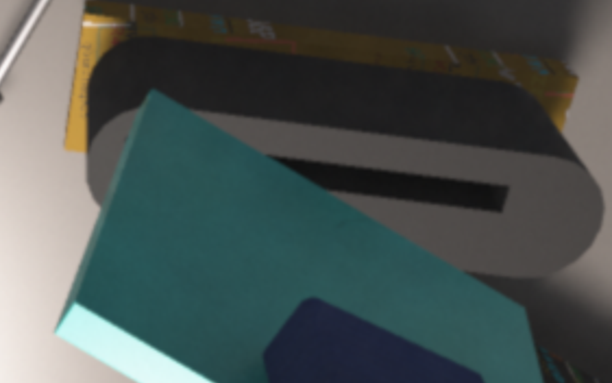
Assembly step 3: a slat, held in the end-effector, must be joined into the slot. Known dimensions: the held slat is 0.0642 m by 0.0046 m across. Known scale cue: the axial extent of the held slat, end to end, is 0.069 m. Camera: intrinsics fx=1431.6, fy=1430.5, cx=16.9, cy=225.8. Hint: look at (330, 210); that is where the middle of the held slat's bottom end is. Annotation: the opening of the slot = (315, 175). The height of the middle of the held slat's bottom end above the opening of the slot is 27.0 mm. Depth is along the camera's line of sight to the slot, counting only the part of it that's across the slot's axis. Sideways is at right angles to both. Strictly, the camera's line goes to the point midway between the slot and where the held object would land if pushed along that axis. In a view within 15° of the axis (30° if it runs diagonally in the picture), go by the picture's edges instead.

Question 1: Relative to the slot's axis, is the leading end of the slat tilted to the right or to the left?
Right
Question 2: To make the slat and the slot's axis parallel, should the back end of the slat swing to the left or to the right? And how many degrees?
7 degrees right
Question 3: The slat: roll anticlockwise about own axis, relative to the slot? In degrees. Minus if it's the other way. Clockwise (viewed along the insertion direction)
-21
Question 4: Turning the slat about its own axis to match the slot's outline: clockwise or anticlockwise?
Anticlockwise
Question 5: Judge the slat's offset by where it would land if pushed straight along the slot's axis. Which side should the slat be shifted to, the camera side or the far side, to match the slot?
The far side, 7 mm.
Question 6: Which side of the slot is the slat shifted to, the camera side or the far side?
The camera side, 7 mm.
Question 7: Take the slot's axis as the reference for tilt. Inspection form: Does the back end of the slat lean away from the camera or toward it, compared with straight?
The back end leans 6° toward the camera.
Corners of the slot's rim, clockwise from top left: (126, 136), (510, 185), (502, 213), (121, 164)
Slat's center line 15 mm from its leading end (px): (329, 252)
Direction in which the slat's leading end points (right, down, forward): [0.20, -0.41, 0.89]
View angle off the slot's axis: 27 degrees
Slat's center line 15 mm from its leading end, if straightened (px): (346, 258)
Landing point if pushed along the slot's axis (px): (306, 136)
